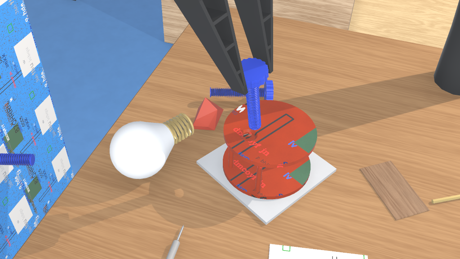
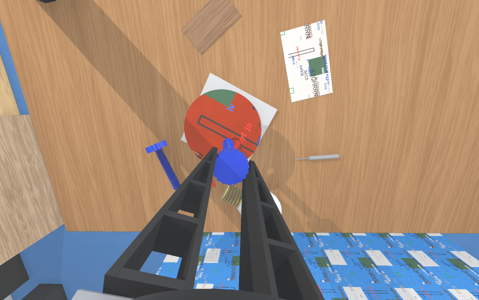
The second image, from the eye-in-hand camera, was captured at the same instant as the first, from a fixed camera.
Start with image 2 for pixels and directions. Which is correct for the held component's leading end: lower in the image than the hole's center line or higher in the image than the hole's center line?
higher
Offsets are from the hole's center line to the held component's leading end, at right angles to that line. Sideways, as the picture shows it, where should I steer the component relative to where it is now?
Further right
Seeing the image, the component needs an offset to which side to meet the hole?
The right
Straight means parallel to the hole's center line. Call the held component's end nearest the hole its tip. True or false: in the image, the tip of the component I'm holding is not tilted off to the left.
False
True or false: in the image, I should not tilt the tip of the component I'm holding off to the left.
True
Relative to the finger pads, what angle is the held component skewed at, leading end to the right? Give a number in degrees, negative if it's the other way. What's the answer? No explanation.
0.0
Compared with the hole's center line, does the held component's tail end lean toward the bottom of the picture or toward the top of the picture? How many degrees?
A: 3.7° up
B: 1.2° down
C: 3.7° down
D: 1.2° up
C
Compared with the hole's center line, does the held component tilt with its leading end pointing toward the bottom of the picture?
no
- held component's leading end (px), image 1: [254, 125]
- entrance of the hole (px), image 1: [248, 135]
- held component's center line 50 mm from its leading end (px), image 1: [252, 87]
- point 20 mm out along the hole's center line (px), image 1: [249, 119]
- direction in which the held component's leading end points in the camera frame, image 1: [0.09, 0.64, 0.76]
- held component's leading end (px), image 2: [228, 143]
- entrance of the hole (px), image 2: [234, 144]
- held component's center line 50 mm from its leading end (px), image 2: [229, 158]
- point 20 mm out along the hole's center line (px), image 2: [233, 148]
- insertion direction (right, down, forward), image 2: [0.05, -0.26, 0.96]
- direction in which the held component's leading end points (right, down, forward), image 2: [-0.09, -0.32, 0.94]
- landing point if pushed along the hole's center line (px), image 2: [228, 141]
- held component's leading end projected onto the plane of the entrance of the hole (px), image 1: [254, 131]
